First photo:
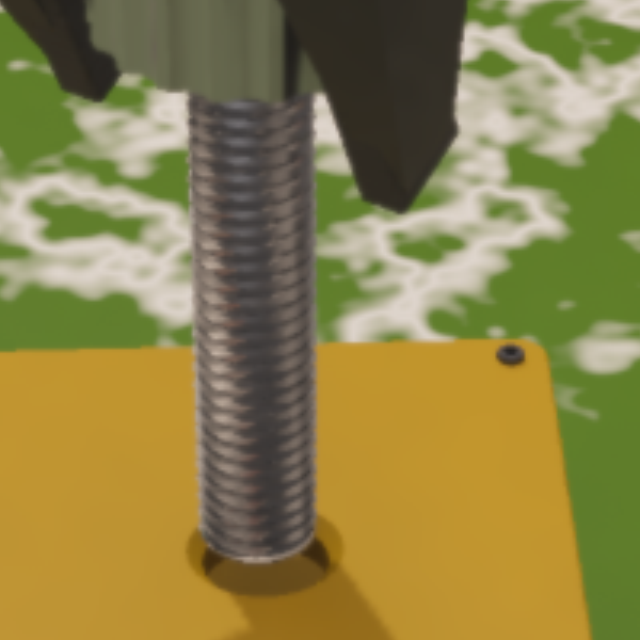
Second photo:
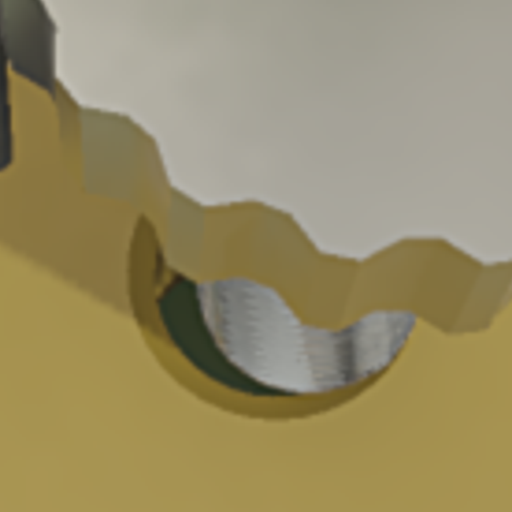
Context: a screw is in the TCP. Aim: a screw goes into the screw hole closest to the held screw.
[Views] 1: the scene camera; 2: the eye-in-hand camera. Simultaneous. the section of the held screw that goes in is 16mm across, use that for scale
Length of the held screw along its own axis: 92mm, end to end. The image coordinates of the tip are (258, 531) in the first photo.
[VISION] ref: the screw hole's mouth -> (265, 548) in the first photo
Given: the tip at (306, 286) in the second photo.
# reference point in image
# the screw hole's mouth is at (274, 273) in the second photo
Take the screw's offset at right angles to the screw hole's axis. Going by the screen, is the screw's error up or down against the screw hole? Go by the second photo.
The error is down on the screen.

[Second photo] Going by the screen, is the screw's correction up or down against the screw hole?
The correction is up on the screen.

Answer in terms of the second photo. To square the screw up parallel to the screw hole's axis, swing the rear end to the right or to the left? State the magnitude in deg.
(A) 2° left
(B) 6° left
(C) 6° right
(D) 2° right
D

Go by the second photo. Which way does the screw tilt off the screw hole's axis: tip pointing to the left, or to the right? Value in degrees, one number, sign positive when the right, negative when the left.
+2
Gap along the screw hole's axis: 1.3 mm

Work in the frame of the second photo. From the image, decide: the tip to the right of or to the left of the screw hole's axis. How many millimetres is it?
2.1 mm right
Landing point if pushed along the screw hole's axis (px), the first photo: (258, 538)
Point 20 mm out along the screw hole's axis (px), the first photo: (260, 425)
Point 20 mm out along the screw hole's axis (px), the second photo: (298, 209)
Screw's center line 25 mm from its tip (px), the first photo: (255, 378)
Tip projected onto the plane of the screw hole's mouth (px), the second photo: (305, 290)
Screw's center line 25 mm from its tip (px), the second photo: (329, 201)

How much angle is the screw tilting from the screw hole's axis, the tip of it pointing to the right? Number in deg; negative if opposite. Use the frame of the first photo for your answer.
-1

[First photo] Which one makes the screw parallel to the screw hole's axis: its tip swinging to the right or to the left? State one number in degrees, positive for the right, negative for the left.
+1
